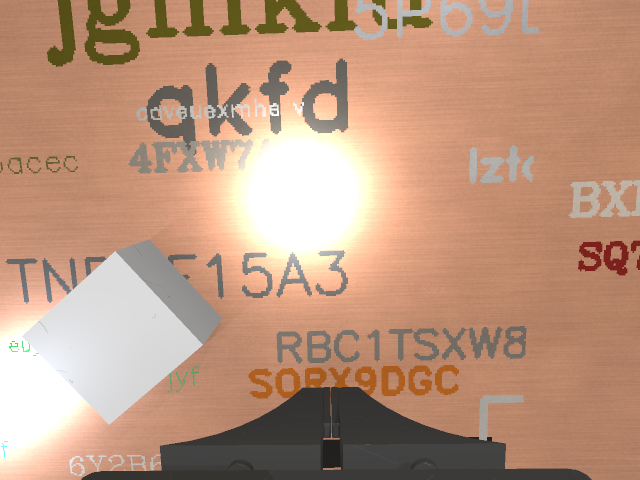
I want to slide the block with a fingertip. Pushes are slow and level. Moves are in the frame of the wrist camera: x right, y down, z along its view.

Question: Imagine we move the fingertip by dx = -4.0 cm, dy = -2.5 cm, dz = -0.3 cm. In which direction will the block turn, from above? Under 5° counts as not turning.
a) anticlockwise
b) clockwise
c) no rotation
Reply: a
